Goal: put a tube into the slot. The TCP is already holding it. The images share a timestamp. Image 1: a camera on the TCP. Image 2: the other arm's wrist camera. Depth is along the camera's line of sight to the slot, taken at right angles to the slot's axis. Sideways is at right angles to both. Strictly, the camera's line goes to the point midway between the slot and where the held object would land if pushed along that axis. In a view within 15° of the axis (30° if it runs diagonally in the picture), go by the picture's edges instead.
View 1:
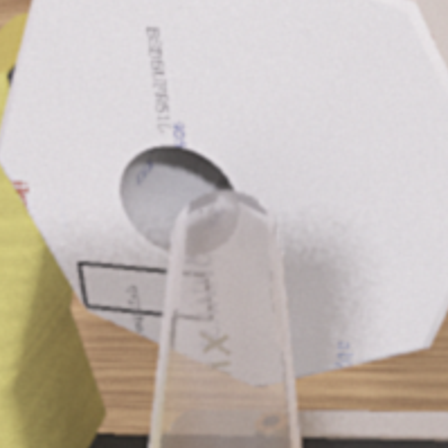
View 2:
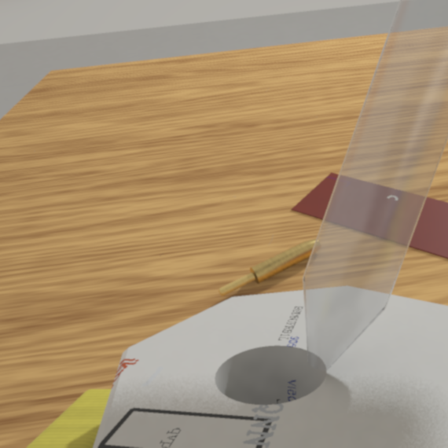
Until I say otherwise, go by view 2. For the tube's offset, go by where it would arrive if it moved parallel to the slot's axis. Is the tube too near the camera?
Yes

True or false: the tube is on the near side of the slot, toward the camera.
True

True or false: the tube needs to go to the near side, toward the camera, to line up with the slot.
False

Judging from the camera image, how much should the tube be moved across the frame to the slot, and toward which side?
5 mm toward the left

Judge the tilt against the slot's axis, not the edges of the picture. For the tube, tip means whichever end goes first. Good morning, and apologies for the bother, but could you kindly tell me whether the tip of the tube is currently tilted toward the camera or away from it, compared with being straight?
Toward

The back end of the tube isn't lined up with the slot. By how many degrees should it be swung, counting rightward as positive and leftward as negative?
-19.8°

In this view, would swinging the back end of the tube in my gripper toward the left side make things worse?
No
